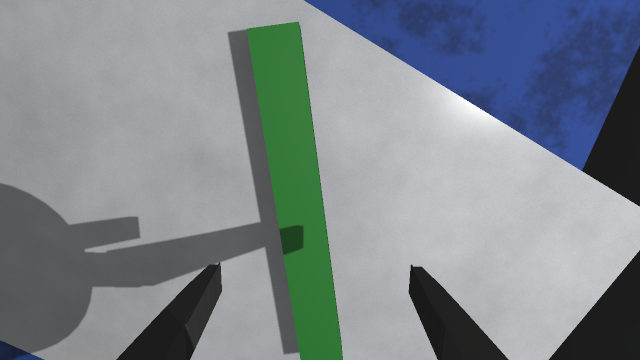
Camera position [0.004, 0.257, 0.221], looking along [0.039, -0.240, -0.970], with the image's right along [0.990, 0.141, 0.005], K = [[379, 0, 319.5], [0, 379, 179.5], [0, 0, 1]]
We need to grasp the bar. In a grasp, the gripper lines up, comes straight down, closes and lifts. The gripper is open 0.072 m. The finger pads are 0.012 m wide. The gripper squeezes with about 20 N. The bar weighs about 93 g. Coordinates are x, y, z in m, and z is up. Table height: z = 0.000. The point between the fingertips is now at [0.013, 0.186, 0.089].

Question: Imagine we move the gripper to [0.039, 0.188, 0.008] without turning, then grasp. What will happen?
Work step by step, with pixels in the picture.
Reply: Open fingertips: [299, 212] and [420, 213]
Their height above the table: 0.008 m
Way in: a finger hits the bar at [298, 228].
Answer: A finger hits the bar on the way in.

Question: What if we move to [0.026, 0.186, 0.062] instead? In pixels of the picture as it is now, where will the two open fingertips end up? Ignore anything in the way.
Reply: [264, 250] and [423, 252]

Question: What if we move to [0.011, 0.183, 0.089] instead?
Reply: [216, 283] and [403, 285]
